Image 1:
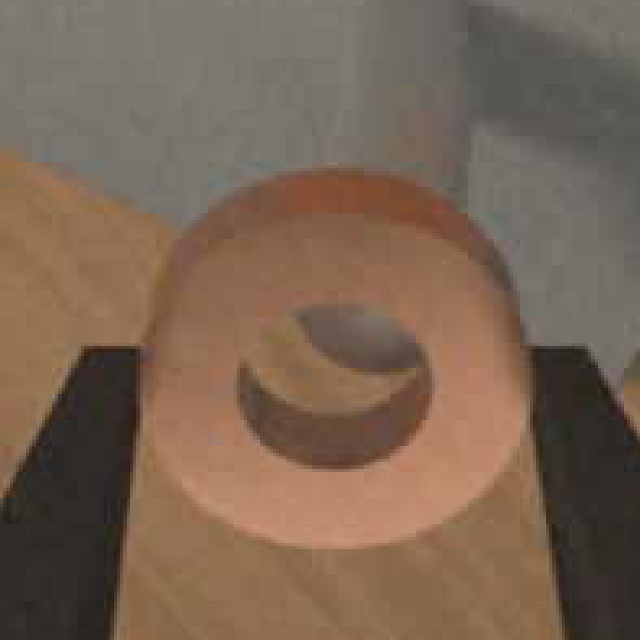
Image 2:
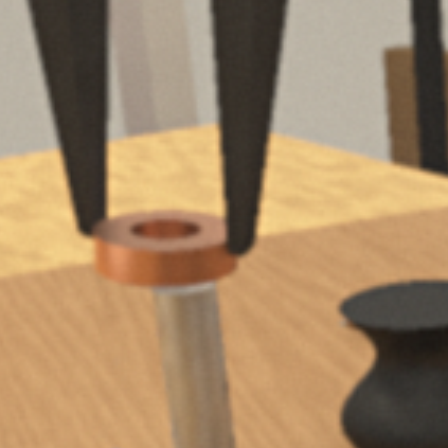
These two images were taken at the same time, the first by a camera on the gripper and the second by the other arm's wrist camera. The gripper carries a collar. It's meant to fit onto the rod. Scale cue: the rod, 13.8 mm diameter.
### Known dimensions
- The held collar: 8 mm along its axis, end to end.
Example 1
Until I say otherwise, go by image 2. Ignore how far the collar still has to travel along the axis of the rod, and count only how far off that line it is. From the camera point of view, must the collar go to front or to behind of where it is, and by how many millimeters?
To front, 0.8 mm
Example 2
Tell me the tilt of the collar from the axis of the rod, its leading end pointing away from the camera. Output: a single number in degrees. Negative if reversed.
3
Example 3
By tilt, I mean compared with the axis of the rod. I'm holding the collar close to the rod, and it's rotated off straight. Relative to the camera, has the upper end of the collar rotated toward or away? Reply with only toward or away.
toward
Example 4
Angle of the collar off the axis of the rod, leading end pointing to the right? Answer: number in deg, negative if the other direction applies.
-6
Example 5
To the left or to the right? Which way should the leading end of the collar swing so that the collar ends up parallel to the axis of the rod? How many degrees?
right, 6°
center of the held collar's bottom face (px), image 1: (333, 335)
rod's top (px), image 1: (375, 303)
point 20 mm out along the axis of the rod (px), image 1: (353, 437)
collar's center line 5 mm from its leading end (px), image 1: (334, 368)
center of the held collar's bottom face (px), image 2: (166, 265)
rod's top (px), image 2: (183, 285)
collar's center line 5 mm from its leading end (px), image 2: (166, 243)
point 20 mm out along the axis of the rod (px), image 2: (171, 193)
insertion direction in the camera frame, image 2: [0.08, 0.93, 0.36]
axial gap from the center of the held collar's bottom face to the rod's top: 4.5 mm
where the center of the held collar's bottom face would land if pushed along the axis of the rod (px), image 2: (169, 285)
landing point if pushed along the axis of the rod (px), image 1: (339, 308)
